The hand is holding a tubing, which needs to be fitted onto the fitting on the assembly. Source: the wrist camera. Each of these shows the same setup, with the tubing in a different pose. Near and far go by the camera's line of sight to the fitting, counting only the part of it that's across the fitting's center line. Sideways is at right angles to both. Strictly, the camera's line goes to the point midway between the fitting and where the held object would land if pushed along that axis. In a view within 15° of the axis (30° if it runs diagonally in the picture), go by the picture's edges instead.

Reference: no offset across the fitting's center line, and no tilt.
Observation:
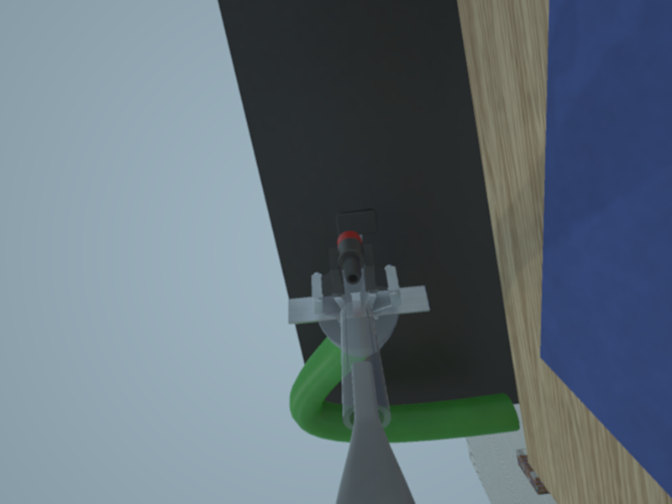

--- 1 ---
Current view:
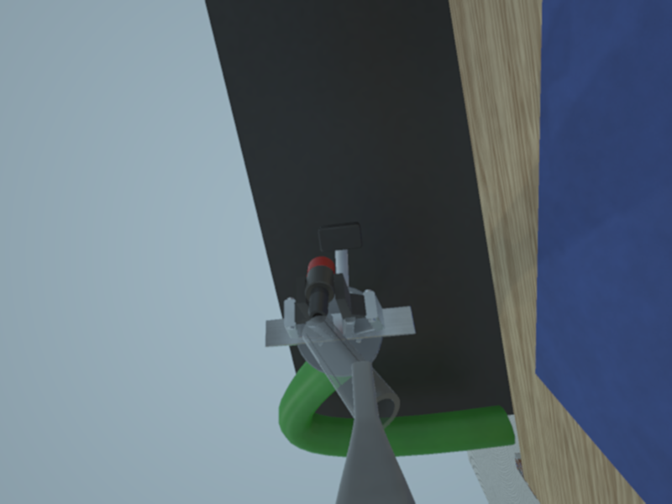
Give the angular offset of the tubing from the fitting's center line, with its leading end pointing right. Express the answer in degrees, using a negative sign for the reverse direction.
-26
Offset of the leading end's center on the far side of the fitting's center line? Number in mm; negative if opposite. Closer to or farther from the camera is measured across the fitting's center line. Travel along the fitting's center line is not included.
-1.4
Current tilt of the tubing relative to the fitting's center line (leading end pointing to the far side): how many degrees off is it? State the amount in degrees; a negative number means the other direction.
11
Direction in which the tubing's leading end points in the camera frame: [-0.45, -0.29, 0.85]

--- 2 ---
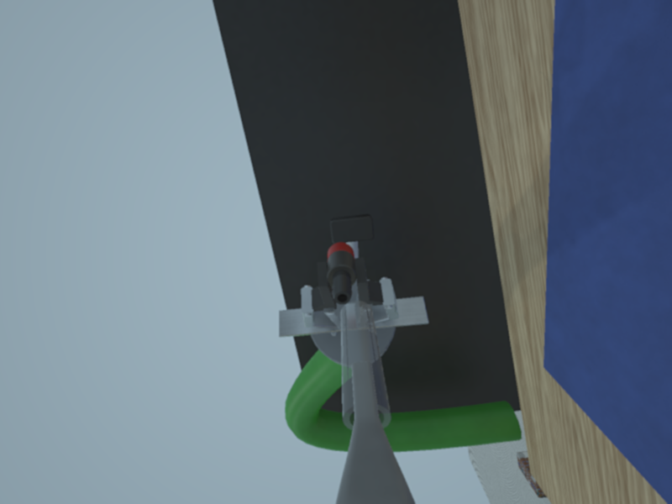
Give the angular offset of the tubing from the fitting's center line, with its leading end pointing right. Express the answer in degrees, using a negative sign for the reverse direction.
0
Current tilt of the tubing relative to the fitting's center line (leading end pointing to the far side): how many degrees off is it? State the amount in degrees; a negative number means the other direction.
0
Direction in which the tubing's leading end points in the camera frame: [0.00, -0.46, 0.89]

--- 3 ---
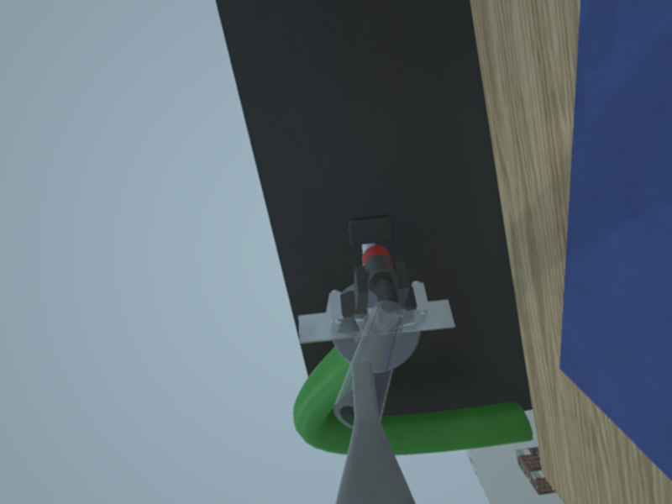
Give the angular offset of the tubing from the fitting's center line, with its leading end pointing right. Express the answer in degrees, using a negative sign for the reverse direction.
22
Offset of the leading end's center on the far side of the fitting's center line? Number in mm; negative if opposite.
-0.5
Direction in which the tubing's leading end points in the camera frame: [0.35, -0.48, 0.80]

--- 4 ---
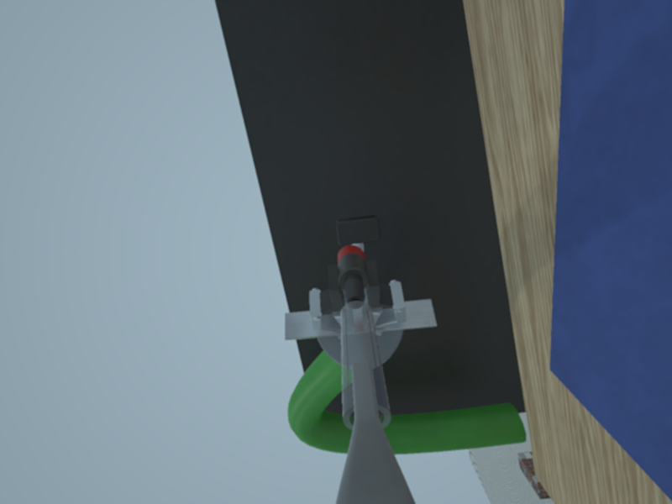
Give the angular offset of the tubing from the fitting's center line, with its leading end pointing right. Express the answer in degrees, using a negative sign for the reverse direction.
0
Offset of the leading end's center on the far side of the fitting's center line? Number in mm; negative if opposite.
0.0
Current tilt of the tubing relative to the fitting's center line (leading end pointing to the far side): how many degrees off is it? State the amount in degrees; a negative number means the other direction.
0
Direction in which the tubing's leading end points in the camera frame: [0.00, -0.46, 0.89]

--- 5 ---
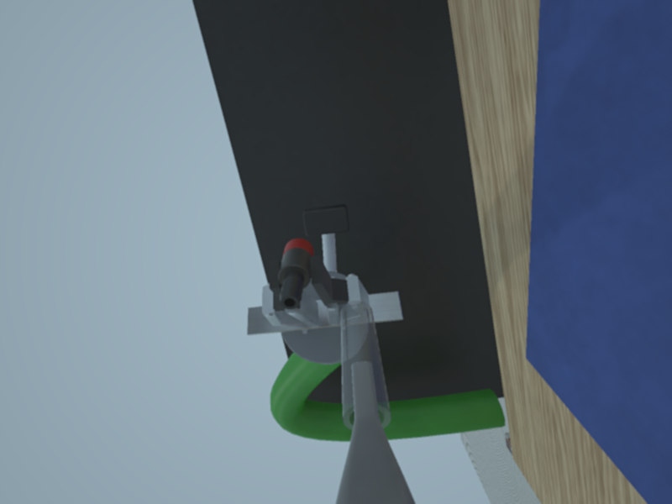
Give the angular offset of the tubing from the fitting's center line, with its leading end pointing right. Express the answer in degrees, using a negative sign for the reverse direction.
1
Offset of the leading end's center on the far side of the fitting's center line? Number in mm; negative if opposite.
4.8
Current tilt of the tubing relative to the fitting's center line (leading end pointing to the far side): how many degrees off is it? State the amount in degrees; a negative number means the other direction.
2
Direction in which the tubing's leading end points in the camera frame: [0.00, -0.46, 0.89]

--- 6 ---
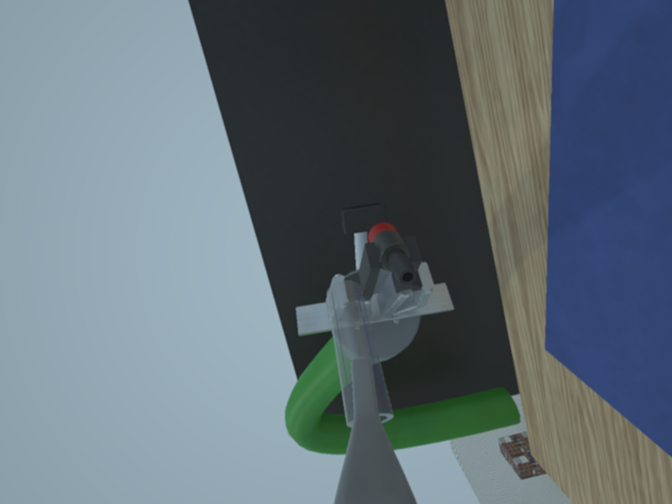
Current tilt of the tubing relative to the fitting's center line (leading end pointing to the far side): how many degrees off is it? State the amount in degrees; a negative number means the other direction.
-20
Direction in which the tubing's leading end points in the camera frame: [-0.15, -0.73, 0.67]

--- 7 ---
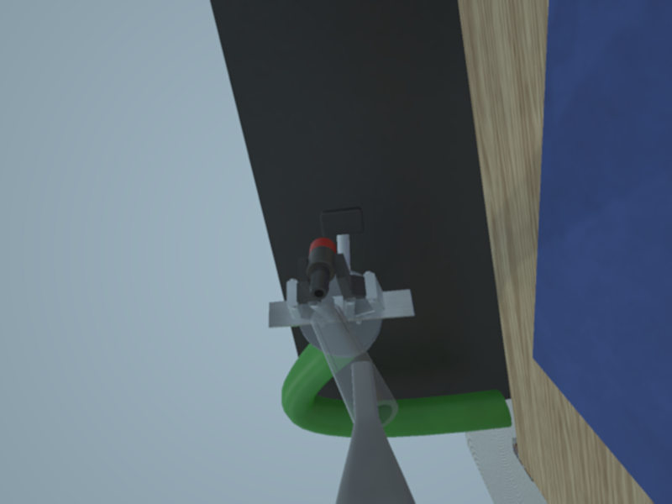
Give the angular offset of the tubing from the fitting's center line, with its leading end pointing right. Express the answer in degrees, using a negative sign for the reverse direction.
-20
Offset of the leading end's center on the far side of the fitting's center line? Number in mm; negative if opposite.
-1.9
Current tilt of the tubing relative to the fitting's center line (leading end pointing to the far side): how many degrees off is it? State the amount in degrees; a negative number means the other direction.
4
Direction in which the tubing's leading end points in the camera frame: [-0.34, -0.44, 0.83]
